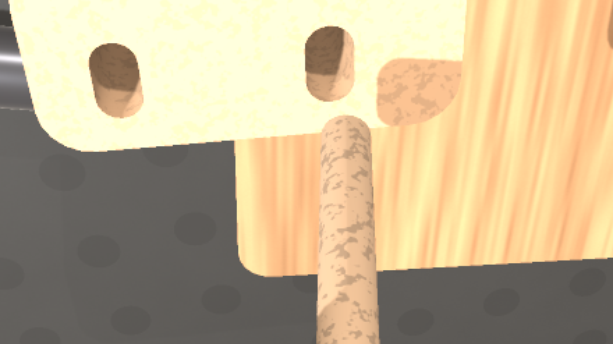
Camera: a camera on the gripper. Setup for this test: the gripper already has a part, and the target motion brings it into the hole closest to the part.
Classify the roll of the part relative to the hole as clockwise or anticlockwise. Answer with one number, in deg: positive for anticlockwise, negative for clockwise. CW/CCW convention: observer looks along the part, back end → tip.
0
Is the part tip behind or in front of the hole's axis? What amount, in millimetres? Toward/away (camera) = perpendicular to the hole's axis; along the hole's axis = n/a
5.6 mm behind
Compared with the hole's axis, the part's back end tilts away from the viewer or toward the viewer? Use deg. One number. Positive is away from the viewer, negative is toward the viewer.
-2
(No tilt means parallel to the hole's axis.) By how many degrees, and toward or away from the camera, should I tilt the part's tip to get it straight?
2 degrees, toward the camera.
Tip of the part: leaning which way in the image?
Right
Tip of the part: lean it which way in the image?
Left
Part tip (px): (346, 152)
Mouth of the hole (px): (330, 64)
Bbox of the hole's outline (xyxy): [304, 26, 354, 101]
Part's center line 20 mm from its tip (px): (346, 220)
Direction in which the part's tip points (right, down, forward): [-0.01, -0.67, 0.74]
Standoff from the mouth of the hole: 21.3 mm
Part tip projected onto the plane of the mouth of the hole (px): (331, 90)
